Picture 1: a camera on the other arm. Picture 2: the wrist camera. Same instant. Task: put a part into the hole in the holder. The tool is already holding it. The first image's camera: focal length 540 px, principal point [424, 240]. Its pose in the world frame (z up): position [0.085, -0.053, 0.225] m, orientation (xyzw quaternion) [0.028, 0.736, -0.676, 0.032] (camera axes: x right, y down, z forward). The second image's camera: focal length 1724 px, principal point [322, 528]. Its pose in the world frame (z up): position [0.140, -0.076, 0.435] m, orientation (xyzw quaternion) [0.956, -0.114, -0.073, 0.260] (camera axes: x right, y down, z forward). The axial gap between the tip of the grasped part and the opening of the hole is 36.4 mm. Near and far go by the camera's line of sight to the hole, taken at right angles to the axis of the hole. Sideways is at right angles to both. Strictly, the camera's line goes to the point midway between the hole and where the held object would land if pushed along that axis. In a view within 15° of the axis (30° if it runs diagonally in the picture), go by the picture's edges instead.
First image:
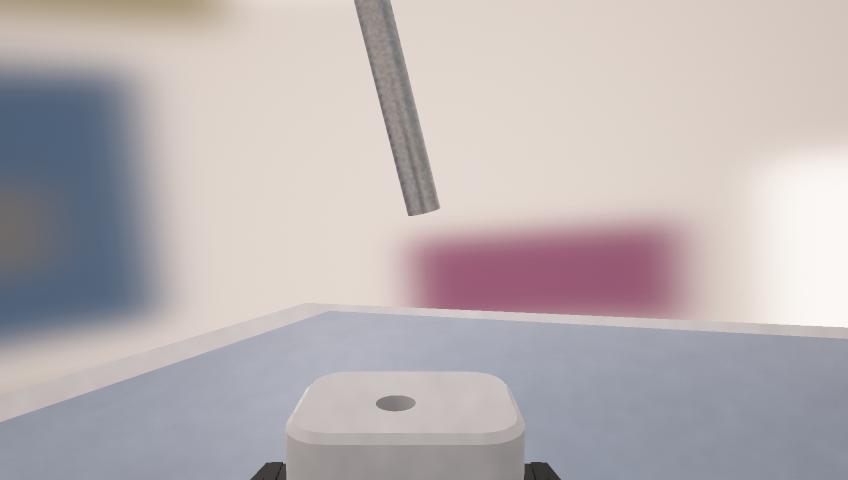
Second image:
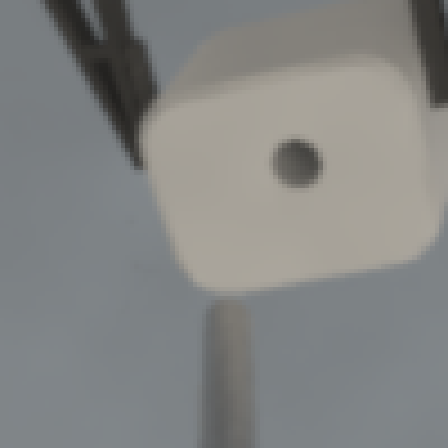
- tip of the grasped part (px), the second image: [227, 322]

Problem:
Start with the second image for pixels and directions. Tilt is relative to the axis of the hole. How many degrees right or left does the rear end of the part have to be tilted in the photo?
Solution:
8° left.
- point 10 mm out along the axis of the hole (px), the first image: [395, 352]
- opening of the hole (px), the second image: [296, 164]
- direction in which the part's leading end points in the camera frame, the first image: [0.24, 0.96, 0.16]
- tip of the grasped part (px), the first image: [424, 211]
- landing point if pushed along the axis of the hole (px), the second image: [277, 224]
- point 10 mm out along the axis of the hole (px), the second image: [284, 187]
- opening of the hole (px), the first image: [395, 403]

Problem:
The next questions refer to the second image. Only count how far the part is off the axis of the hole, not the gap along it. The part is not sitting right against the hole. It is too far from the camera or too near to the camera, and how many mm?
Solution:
Too far from the camera, by 10 mm.

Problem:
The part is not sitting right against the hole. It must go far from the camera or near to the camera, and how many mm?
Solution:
Near to the camera, by 10 mm.
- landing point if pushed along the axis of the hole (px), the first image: [424, 386]

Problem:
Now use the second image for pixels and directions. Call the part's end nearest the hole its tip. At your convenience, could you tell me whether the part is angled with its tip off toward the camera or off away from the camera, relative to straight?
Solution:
Away

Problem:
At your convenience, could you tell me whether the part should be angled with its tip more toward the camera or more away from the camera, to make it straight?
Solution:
Toward
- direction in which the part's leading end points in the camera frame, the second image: [-0.05, -0.41, 0.91]

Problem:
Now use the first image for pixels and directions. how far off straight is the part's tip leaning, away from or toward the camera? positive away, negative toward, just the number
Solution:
+3°

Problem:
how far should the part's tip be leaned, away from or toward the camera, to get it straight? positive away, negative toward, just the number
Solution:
-3°
